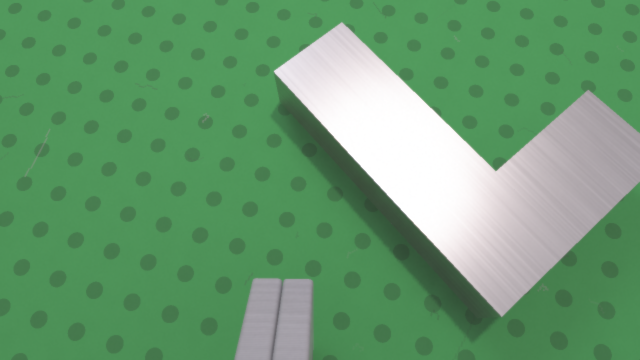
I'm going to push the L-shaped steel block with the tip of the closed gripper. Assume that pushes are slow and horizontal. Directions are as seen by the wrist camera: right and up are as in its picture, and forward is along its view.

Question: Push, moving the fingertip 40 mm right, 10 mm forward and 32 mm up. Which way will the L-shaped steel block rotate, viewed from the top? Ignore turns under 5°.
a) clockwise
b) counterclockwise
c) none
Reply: c

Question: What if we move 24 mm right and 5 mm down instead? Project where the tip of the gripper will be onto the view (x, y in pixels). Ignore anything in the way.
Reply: [388, 331]
